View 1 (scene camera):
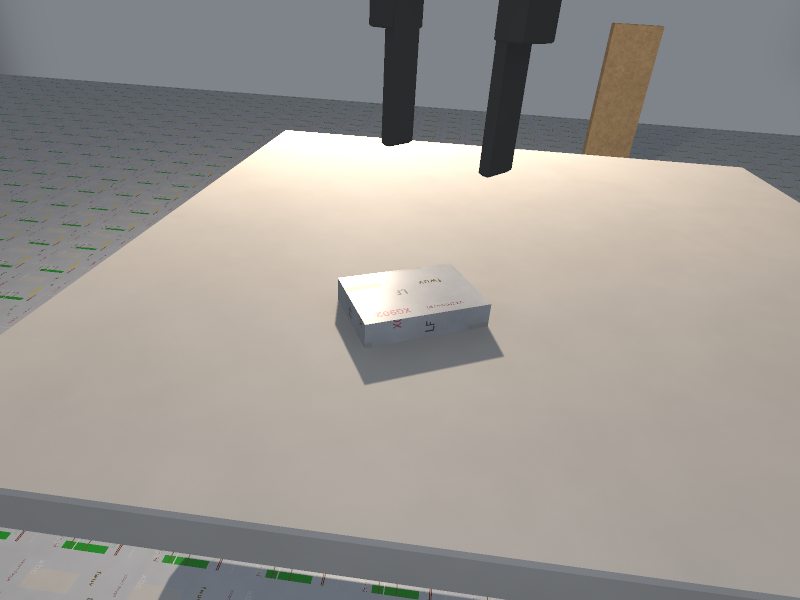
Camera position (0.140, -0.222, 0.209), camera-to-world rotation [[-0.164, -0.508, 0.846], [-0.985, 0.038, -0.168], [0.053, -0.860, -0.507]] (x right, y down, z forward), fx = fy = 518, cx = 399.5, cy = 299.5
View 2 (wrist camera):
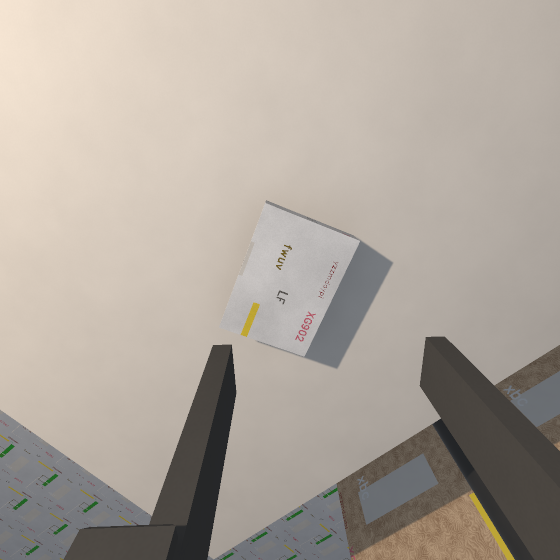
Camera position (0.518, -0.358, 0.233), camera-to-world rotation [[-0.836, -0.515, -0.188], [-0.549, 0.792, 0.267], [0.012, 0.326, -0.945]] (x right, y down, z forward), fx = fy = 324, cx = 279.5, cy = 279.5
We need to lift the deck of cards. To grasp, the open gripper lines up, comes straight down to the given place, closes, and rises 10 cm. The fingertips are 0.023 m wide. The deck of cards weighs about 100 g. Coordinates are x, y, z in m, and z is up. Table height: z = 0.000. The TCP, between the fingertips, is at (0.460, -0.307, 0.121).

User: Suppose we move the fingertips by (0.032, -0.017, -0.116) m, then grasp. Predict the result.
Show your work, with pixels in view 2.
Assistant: Open fingertips: (228, 233) and (333, 229)
Their height above the table: 0.004 m
Way in: a finger hits the deck of cards at (345, 246).
Answer: A finger hits the deck of cards on the way in.

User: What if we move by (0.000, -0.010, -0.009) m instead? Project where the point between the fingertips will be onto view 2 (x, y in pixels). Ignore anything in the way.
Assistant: (338, 333)

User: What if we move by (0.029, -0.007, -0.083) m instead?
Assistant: (276, 256)

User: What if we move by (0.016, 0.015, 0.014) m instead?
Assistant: (274, 394)

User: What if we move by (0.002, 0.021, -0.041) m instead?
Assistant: (289, 346)
